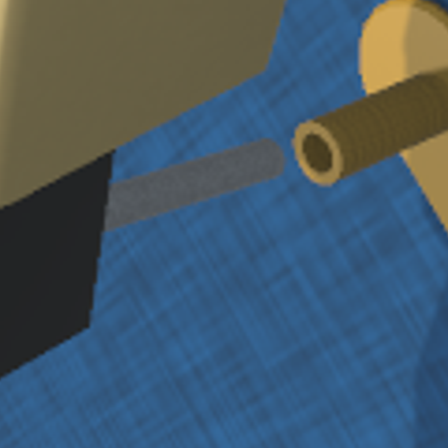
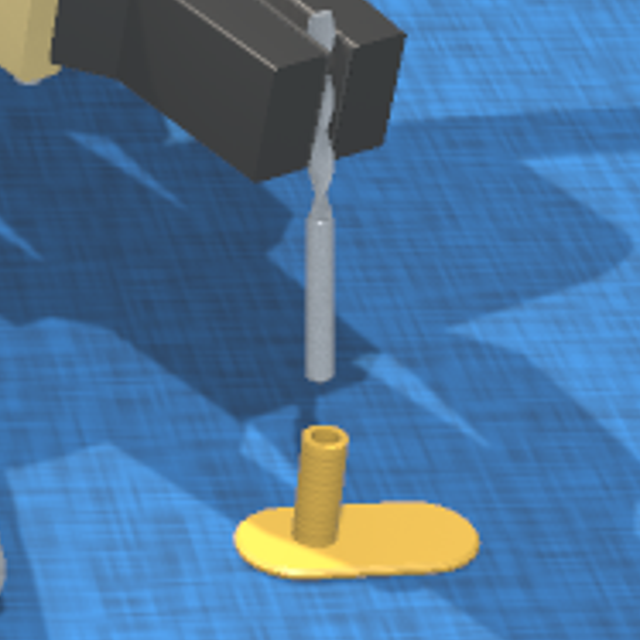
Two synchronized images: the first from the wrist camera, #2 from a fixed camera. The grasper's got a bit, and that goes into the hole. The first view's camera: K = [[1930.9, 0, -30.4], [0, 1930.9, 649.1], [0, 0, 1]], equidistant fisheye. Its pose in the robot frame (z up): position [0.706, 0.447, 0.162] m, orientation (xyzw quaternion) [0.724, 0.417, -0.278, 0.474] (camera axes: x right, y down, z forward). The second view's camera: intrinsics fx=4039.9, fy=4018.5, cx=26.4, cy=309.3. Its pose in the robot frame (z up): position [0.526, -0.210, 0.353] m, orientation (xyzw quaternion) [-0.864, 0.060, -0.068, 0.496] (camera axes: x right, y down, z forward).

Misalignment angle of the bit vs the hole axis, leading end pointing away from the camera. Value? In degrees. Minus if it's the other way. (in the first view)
7

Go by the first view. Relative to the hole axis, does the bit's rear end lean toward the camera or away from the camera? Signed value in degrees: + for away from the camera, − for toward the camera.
-7

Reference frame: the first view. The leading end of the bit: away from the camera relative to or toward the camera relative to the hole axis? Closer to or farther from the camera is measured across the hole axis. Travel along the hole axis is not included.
Toward

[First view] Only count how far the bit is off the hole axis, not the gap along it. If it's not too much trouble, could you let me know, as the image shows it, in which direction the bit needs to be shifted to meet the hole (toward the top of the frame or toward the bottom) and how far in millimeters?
Toward the bottom of the frame, 2 mm

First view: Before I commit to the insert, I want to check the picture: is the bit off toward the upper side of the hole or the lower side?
It's off toward the upper side in the picture.
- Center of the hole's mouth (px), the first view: (317,153)
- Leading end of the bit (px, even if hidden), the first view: (272,157)
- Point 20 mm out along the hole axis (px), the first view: (173,218)
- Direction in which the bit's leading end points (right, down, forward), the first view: [0.78, -0.37, 0.51]
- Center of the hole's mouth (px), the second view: (325,436)
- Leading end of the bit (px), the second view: (319,377)
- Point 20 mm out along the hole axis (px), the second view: (338,323)
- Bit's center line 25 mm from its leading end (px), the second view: (320,225)
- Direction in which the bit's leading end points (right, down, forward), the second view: [0.03, 0.92, 0.40]
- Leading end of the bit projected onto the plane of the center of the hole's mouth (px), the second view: (314,424)
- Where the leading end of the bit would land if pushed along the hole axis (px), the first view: (330,131)

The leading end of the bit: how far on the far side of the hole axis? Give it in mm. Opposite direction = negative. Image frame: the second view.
3
